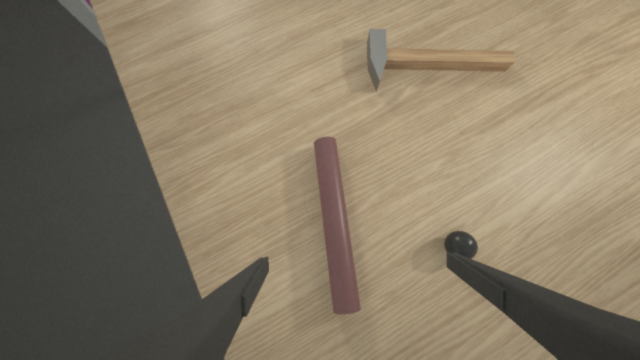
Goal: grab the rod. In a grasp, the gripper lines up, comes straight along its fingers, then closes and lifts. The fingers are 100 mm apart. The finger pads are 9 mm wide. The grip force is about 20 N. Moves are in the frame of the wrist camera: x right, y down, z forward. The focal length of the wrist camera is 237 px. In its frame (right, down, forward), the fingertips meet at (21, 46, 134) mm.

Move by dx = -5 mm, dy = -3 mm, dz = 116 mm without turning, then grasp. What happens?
It's held firmly, and lifts cleanly.

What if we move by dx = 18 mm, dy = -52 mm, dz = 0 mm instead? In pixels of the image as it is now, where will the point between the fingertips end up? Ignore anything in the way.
(389, 170)

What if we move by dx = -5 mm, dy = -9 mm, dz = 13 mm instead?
(345, 239)
